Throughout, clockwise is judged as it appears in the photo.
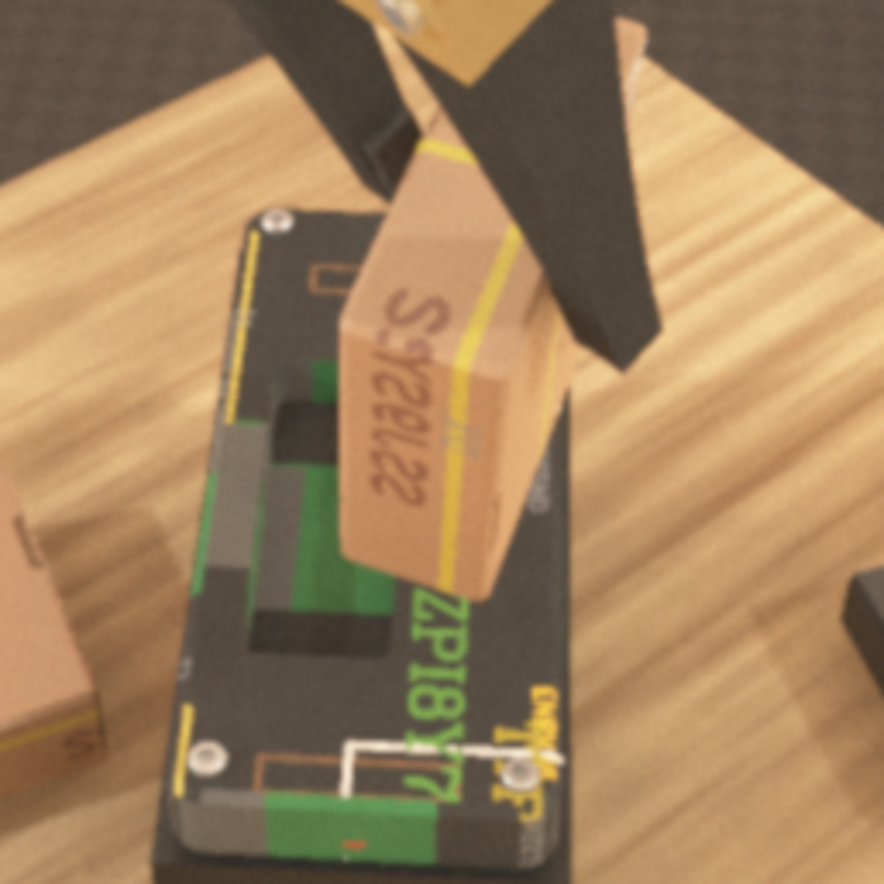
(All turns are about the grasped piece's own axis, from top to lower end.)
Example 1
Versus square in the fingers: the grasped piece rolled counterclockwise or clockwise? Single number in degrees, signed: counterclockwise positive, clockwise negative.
26
